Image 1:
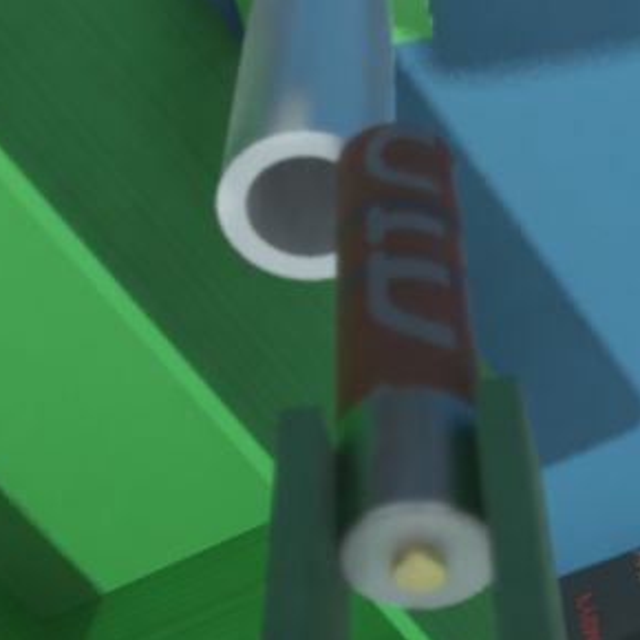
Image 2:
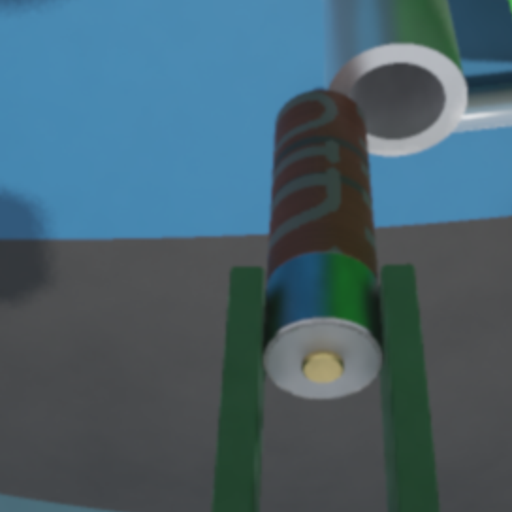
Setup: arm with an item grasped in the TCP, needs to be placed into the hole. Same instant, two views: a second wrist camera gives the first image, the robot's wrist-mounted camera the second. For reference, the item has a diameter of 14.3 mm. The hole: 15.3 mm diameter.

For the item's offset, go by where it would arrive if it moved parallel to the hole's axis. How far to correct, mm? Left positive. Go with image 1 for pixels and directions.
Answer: 10.4 mm

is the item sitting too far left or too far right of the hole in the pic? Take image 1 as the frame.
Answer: too far right

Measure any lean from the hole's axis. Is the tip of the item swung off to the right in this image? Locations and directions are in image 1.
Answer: No.

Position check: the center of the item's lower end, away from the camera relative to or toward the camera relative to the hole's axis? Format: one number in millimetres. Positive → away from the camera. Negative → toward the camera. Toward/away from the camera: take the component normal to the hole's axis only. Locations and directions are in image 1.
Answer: -6.8

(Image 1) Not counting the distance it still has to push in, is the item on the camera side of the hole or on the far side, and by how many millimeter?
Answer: On the camera side, 6.8 mm.

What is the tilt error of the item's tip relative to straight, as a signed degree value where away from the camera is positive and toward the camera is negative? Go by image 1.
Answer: -5.1°

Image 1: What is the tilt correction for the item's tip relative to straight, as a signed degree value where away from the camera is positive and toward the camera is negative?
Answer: +5.1°
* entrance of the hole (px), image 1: (307, 207)
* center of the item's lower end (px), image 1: (395, 167)
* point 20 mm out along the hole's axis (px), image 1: (299, 324)
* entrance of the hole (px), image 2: (396, 102)
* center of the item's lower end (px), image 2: (320, 126)
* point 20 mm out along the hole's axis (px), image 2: (406, 190)
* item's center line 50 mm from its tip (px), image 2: (322, 362)
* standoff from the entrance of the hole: 0.7 mm
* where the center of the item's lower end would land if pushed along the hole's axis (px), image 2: (320, 123)
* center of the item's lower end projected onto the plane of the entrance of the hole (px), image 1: (394, 163)
